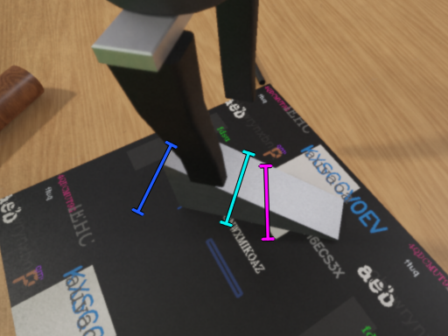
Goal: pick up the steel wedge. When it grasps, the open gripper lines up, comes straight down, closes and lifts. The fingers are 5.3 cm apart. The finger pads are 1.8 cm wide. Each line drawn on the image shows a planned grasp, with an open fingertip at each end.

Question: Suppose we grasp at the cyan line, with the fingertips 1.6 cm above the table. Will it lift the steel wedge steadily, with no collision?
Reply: Yes
